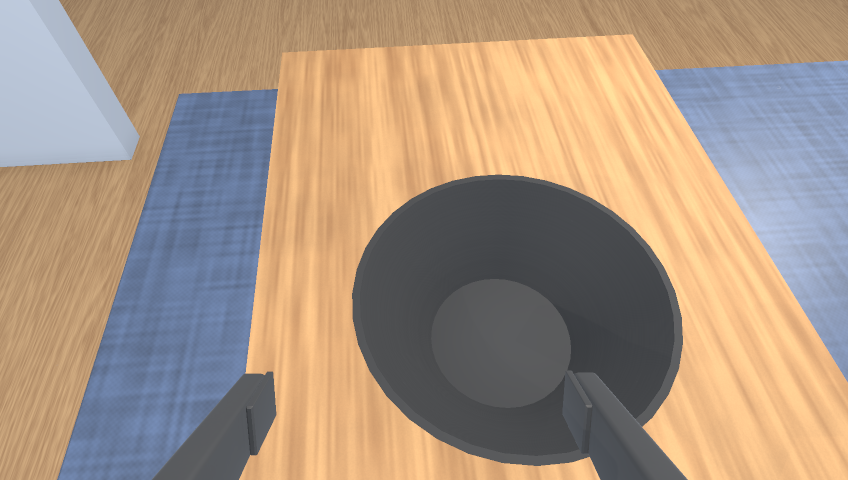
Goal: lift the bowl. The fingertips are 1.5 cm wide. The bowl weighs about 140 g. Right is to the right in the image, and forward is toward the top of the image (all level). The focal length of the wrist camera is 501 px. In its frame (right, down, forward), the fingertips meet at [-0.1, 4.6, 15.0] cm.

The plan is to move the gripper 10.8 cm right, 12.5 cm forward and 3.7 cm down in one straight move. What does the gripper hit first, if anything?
Nothing

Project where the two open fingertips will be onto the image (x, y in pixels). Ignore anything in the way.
[550, 175] and [719, 175]

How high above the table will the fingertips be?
6.3 cm
